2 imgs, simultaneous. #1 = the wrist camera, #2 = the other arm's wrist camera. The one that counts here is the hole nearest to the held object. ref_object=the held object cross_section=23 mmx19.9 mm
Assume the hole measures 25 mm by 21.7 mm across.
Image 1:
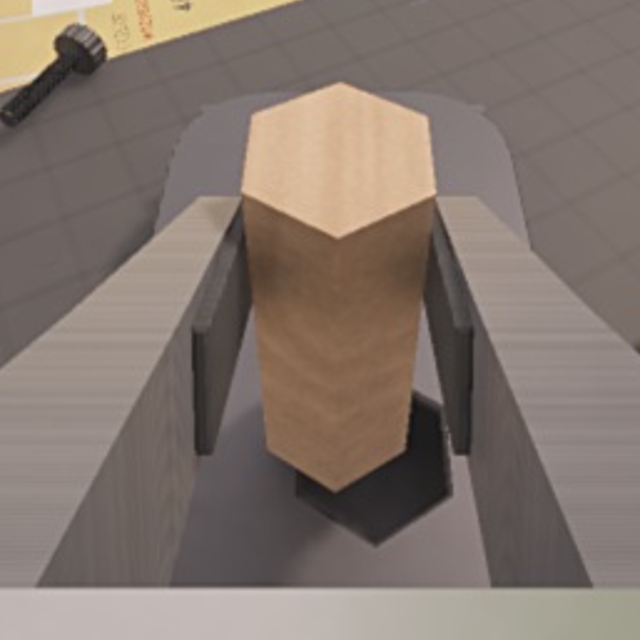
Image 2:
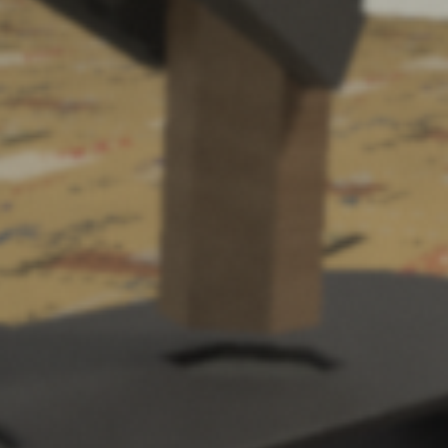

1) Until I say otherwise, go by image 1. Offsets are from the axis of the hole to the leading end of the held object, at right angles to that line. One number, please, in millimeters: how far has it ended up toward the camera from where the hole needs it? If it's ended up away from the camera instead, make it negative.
-3.5 mm
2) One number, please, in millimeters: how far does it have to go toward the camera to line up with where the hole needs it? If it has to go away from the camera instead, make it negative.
+3.5 mm
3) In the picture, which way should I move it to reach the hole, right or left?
right
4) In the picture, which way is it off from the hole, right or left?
left
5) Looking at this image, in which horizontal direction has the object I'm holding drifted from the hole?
To the left.
